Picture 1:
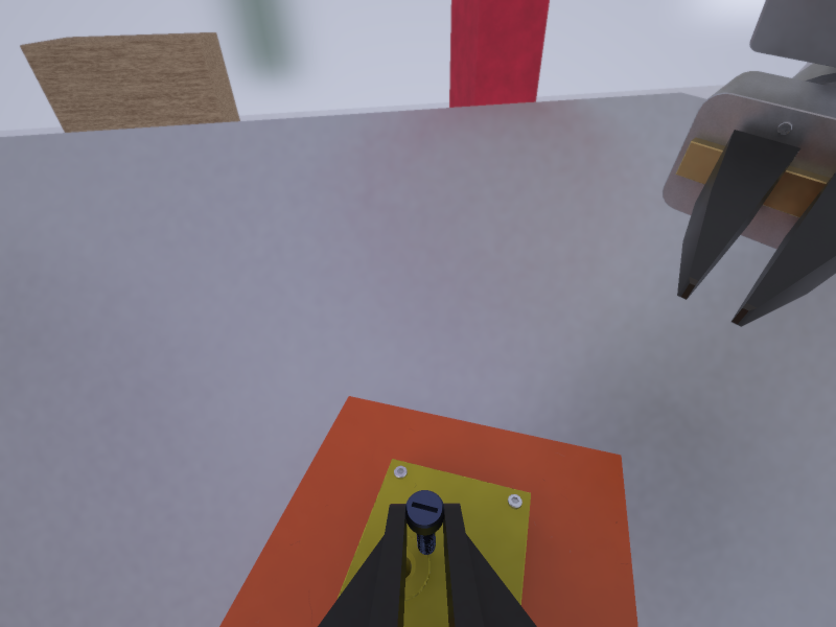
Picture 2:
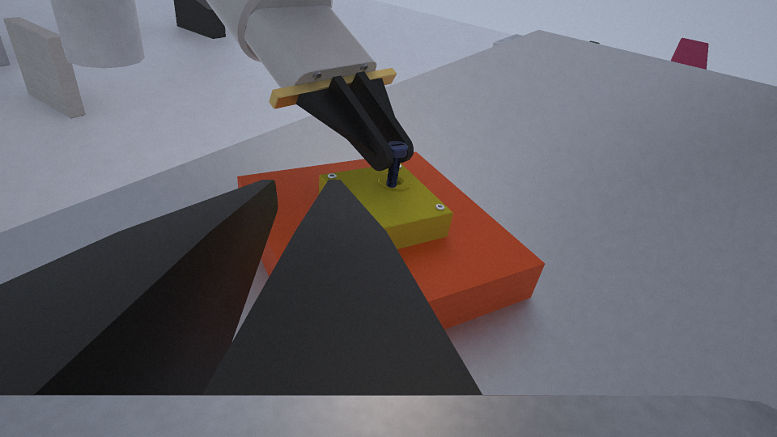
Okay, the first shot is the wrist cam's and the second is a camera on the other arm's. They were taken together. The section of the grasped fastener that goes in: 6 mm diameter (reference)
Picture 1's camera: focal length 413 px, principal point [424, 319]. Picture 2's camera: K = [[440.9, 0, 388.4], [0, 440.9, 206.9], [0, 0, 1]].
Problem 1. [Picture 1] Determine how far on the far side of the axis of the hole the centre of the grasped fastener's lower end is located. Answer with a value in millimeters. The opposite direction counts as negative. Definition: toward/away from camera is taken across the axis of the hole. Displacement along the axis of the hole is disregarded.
+4.1
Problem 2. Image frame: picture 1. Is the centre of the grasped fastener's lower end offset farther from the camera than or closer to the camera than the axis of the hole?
Farther
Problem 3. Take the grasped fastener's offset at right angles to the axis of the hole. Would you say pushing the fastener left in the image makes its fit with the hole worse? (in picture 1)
No
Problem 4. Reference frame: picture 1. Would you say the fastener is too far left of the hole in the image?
No
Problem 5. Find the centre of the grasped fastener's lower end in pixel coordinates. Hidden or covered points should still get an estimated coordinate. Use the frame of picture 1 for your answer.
[426, 545]
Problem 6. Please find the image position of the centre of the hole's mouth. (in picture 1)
[399, 565]
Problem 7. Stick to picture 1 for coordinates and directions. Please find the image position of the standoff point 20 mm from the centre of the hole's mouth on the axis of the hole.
[396, 536]
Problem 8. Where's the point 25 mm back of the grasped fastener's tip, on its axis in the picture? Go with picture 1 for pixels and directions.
[424, 507]
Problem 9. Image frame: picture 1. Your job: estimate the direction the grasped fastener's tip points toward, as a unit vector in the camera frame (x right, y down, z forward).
[0.03, 0.78, 0.62]
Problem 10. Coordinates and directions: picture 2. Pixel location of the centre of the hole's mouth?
[395, 180]
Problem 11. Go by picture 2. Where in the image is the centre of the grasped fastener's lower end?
[391, 185]
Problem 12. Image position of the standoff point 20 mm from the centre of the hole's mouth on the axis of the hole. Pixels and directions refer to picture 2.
[399, 149]
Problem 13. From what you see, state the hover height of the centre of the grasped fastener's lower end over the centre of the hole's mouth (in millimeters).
2.1 mm
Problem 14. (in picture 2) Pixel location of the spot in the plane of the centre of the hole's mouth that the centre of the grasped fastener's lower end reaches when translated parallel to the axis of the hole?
[390, 188]
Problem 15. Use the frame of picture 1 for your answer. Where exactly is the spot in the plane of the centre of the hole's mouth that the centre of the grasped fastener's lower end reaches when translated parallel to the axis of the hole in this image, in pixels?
[426, 548]
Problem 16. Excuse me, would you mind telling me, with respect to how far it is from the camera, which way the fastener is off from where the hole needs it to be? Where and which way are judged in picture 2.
Too near the camera
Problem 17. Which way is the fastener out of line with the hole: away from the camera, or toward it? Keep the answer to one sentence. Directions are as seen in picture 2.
It is out of line toward the camera.
